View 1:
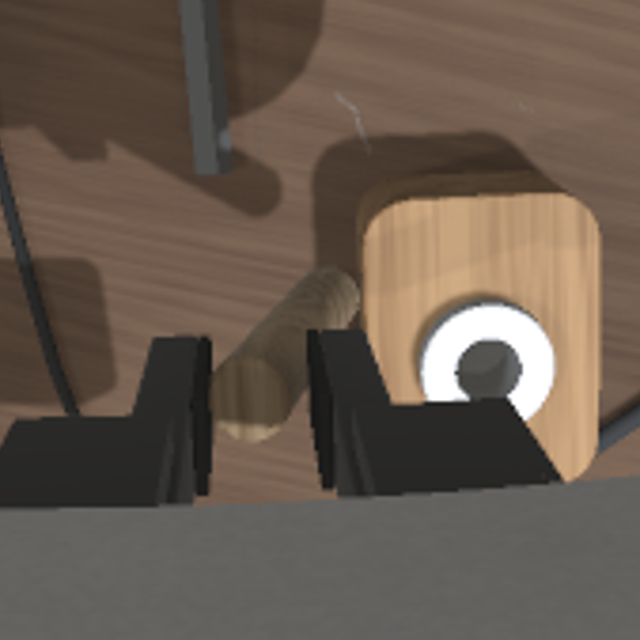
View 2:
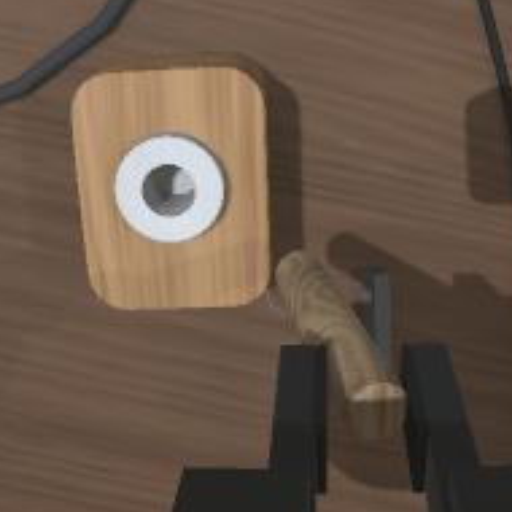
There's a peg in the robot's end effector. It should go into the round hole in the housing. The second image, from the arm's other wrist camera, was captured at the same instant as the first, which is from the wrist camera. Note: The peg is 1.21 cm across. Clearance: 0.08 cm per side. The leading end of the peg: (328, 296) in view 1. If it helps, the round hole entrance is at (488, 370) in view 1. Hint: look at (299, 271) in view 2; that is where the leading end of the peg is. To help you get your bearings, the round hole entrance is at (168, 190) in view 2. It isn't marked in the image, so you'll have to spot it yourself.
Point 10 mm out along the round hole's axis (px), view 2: (163, 203)
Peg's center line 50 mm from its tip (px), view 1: (270, 370)
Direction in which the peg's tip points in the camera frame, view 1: [0.20, -0.12, 0.97]
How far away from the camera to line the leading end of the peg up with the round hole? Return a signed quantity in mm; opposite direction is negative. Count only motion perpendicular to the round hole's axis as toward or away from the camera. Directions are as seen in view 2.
-13.9
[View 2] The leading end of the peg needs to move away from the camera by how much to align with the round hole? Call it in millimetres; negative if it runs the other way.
-13.9
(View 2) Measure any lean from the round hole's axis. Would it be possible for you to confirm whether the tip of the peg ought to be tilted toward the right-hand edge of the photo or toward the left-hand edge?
It ought to be tilted toward the right-hand edge.
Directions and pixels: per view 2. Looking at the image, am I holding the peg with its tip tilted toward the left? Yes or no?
Yes
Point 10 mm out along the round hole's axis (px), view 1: (496, 386)
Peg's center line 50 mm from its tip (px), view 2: (355, 372)
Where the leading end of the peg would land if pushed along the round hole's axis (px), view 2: (298, 258)
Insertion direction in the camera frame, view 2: [-0.06, -0.35, 0.94]
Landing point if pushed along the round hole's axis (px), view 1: (328, 286)
